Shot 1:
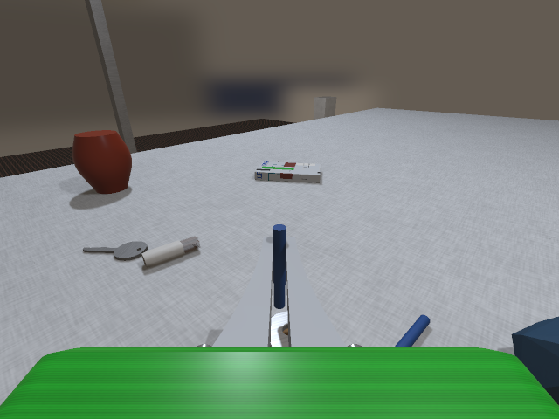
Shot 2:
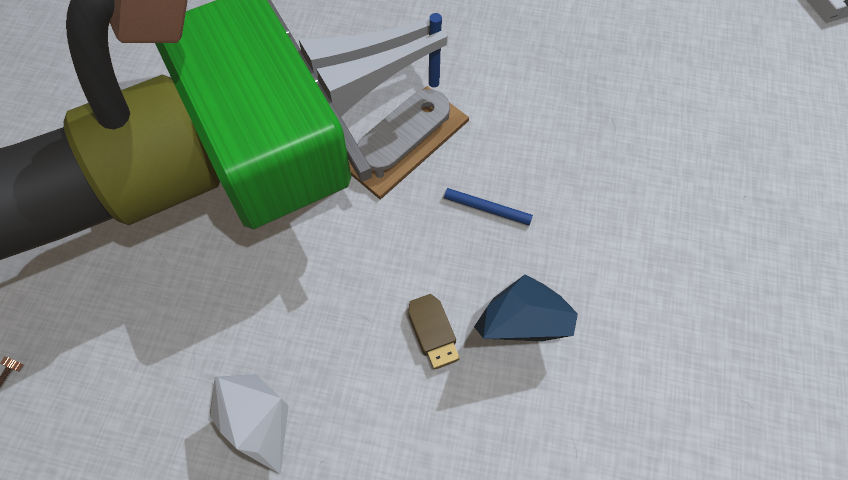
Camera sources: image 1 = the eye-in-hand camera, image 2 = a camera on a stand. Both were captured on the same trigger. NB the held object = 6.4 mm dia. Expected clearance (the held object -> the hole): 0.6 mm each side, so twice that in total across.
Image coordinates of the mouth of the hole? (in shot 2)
(427, 106)
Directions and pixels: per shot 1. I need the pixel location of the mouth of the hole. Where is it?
(289, 329)
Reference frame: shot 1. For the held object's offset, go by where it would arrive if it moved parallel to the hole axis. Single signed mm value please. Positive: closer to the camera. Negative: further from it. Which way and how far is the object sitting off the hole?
-7.0
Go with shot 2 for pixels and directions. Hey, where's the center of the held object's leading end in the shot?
(434, 83)
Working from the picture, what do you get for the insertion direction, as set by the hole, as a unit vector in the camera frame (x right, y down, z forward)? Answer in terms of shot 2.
[0.00, 0.45, 0.90]
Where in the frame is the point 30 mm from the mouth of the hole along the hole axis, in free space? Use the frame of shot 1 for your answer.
(290, 288)
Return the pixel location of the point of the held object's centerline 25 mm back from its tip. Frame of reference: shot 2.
(434, 53)
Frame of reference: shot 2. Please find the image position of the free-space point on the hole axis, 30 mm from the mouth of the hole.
(428, 72)
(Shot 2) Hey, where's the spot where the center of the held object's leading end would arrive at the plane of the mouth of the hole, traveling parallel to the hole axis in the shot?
(433, 95)
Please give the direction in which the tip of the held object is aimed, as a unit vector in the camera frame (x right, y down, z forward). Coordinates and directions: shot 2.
[0.00, 0.45, 0.90]
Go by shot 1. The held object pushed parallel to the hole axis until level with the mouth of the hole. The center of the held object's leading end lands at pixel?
(279, 319)
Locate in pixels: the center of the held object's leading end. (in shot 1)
(279, 304)
